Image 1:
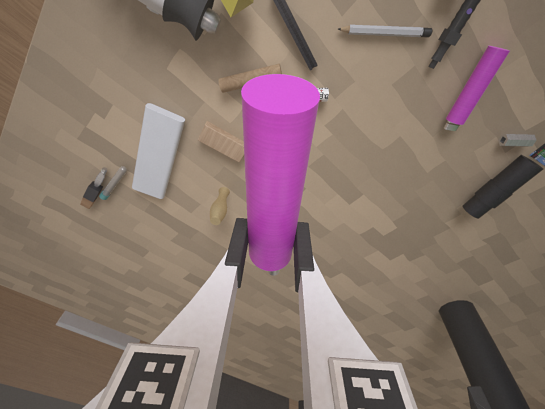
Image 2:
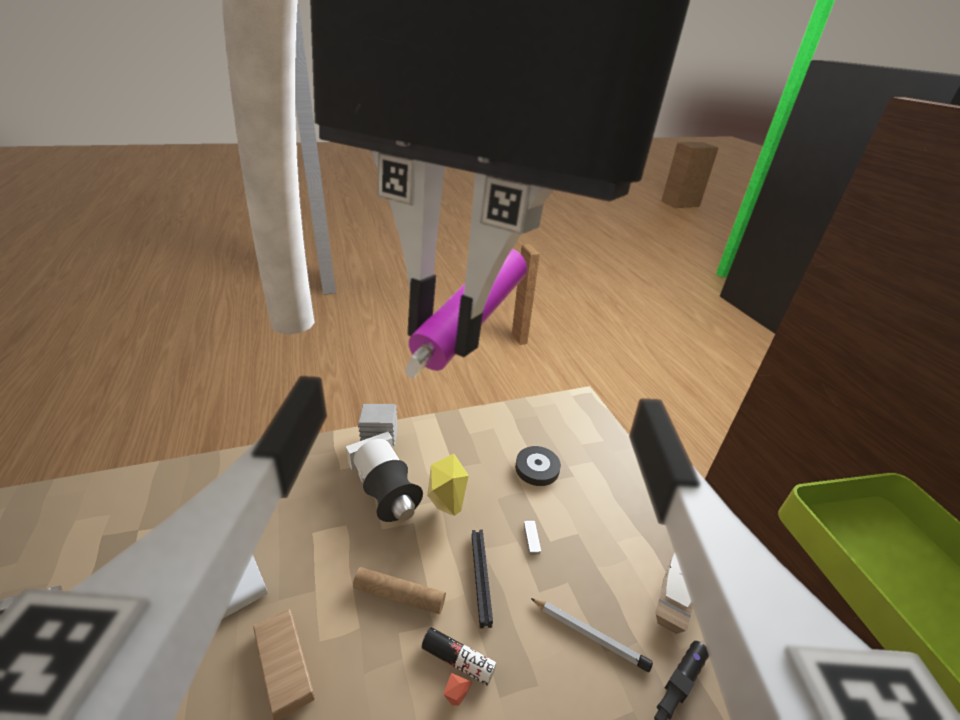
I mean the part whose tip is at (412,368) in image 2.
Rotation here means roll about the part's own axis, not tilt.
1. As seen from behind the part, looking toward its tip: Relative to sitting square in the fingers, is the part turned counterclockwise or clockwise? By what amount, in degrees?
counterclockwise, 25.1 deg
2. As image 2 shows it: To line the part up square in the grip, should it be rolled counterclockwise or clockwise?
counterclockwise
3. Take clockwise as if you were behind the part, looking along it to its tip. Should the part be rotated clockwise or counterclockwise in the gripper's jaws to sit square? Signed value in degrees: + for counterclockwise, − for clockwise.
-25.1
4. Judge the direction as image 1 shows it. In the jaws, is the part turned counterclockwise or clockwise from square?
counterclockwise
